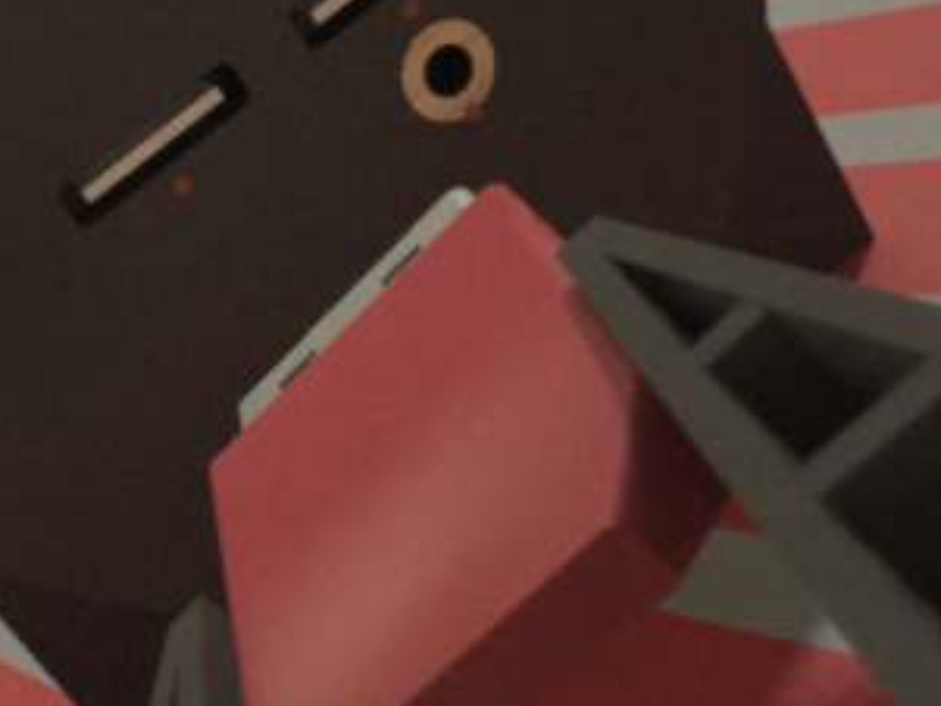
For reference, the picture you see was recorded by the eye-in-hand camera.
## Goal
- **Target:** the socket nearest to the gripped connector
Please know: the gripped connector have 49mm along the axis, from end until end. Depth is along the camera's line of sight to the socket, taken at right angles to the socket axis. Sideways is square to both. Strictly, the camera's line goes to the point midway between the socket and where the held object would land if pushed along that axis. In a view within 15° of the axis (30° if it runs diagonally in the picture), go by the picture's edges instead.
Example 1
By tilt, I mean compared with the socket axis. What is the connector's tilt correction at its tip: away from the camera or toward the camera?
The tip needs 6.2° toward the camera.

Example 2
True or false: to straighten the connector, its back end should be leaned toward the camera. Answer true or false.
false

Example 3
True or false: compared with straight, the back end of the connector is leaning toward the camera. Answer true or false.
true

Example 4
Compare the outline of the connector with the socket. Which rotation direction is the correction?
Clockwise

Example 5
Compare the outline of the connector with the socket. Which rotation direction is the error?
Counterclockwise

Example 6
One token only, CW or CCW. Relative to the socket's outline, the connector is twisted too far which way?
CCW

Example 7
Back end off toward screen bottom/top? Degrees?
Toward screen bottom, 12.0°

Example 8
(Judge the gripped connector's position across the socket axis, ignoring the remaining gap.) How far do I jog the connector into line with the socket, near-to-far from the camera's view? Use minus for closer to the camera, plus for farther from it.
-2.4 mm

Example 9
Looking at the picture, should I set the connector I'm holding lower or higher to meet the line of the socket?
higher
